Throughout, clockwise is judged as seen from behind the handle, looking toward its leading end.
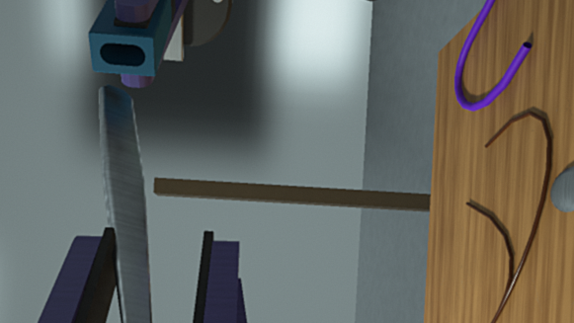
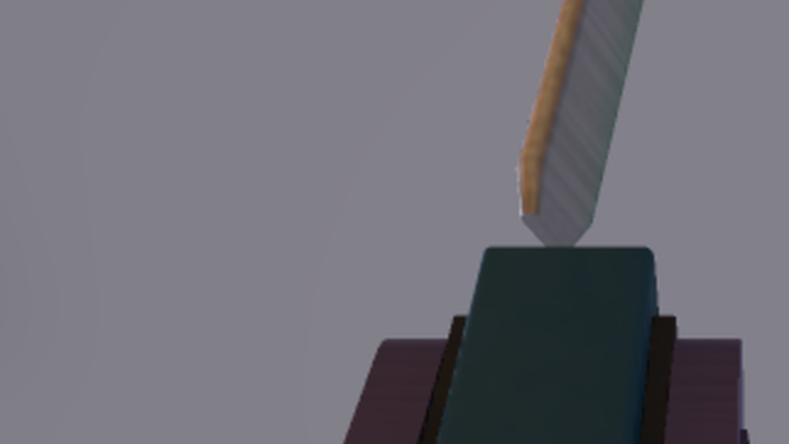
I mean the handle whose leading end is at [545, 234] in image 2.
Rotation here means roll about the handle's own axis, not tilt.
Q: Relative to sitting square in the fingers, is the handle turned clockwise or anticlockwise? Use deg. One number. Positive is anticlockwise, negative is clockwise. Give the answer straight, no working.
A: -26
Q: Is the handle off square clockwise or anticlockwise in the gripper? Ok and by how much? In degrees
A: 26° clockwise
